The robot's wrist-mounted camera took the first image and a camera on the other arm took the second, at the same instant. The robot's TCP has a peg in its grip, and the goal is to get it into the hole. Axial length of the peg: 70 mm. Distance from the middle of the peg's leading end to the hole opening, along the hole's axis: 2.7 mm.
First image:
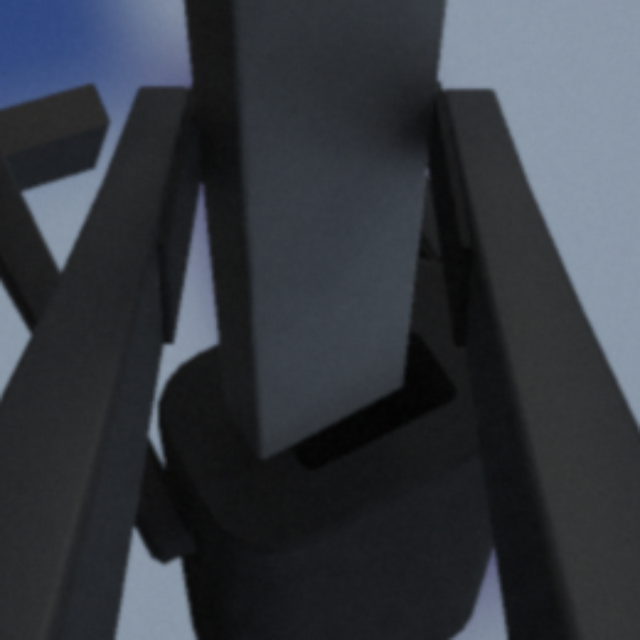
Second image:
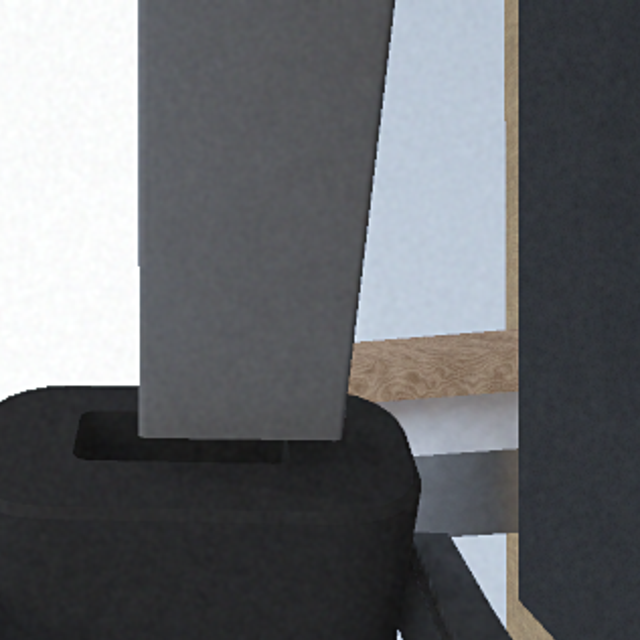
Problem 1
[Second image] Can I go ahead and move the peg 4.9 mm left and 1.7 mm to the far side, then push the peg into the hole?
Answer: Yes. It's already straight, so go ahead.
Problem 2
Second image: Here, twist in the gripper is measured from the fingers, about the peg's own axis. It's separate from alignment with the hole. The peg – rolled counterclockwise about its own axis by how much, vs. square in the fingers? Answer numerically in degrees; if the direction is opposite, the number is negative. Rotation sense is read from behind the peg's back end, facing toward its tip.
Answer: 31
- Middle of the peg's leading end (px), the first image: x=313, y=391
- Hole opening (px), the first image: x=362, y=397
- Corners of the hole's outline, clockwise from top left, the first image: x=261, y=399, x=413, y=326, x=462, y=396, x=306, y=475
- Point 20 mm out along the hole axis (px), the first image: x=371, y=293
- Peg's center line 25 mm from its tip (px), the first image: x=315, y=252
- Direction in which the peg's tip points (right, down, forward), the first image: [0.01, 0.62, 0.79]
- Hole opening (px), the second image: x=181, y=436
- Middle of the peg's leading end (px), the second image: x=238, y=417
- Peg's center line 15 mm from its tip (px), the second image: x=248, y=240
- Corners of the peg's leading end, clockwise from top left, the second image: x=140, y=396, x=331, y=398, x=343, y=440, x=138, y=437
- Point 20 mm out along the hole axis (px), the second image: x=185, y=202
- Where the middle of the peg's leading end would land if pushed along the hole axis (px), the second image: x=237, y=446
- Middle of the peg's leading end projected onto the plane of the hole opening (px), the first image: x=313, y=404
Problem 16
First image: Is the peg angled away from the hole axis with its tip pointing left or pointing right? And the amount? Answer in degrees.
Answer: 1 deg right
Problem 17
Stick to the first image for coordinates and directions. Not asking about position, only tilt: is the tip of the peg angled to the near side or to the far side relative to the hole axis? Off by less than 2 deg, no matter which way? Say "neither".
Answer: neither
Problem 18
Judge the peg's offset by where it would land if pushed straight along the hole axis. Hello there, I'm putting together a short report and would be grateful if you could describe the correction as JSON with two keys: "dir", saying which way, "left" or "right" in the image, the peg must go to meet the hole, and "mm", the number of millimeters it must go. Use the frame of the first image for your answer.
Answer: {"dir": "right", "mm": 5.0}
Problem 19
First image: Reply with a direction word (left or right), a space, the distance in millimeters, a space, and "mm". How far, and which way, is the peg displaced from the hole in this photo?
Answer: left 5.0 mm
